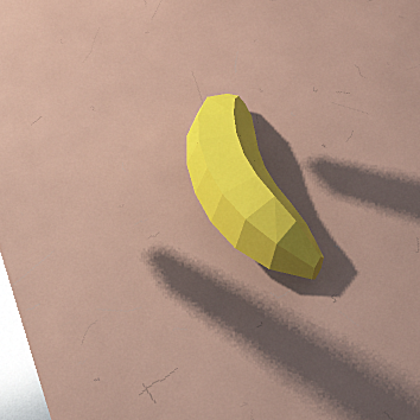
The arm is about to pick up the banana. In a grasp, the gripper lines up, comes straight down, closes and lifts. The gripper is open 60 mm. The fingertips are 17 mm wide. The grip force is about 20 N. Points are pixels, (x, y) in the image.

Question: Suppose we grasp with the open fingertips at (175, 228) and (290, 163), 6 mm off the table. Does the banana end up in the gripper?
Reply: Yes.
